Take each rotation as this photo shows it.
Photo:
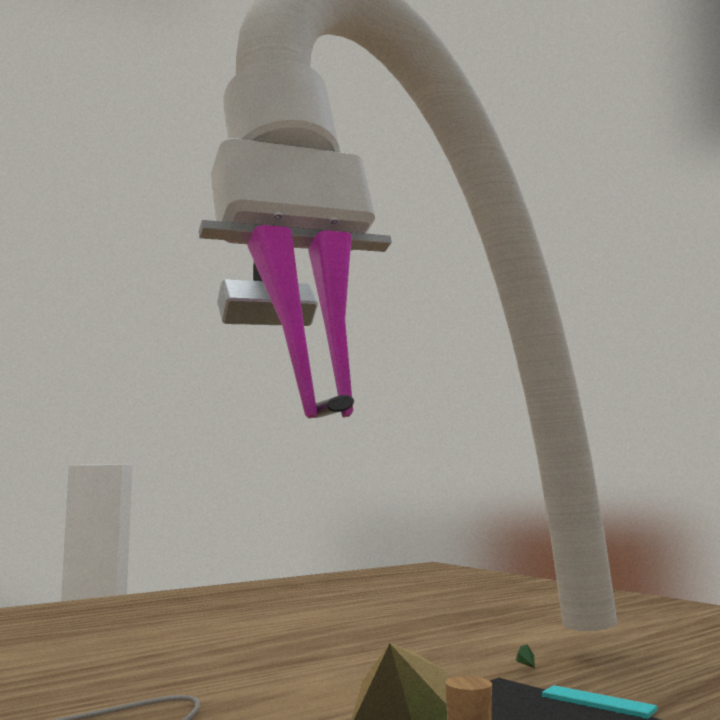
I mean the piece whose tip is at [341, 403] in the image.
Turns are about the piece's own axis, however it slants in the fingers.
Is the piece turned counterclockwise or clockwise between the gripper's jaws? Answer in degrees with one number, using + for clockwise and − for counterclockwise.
-12
